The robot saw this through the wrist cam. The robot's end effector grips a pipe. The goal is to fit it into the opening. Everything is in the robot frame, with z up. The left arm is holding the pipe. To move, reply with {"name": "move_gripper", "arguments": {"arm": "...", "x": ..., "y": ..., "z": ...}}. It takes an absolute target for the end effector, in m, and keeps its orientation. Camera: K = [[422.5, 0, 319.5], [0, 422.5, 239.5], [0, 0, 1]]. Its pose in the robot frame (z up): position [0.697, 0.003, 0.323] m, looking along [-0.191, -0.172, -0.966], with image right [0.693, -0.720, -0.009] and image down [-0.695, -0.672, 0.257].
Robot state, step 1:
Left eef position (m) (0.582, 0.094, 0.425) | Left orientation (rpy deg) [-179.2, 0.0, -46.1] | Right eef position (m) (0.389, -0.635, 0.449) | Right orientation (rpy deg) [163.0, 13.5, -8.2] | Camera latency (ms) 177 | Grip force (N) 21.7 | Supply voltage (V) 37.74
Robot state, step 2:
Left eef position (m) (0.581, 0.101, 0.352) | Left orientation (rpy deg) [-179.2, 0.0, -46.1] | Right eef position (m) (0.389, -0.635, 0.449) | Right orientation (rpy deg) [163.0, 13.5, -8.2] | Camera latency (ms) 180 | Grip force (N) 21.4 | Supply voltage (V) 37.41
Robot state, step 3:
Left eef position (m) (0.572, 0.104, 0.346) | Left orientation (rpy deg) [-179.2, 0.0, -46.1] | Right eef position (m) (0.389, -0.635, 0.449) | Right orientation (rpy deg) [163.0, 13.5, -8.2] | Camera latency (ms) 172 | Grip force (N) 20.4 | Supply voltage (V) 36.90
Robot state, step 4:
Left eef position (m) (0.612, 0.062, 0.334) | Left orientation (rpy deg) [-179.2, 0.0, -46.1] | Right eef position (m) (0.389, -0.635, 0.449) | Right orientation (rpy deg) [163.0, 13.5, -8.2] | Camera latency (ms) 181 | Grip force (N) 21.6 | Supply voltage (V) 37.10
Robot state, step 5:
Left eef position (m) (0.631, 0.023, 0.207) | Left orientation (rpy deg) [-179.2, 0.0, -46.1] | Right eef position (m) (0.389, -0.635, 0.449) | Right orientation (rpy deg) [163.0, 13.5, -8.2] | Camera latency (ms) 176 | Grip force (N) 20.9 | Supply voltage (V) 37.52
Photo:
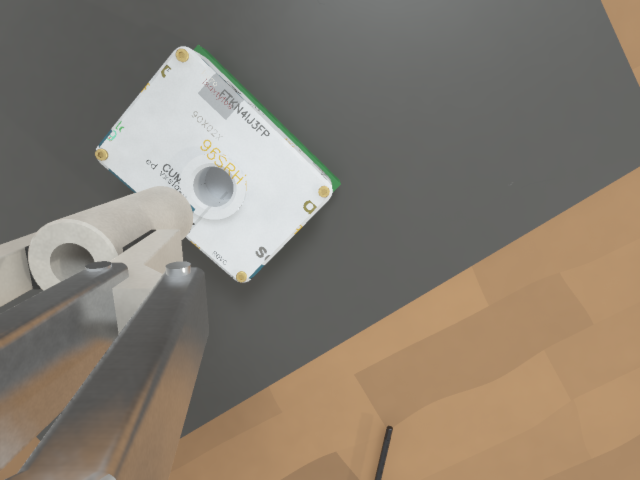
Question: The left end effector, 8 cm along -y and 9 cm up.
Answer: {"name": "move_gripper", "arguments": {"arm": "left", "x": 0.631, "y": -0.057, "z": 0.297}}
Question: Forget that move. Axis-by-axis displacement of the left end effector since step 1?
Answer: (0.049, -0.071, -0.218)
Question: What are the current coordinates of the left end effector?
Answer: (0.631, 0.023, 0.207)
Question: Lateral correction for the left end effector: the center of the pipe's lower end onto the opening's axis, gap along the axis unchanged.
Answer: {"name": "move_gripper", "arguments": {"arm": "left", "x": 0.629, "y": 0.024, "z": 0.207}}
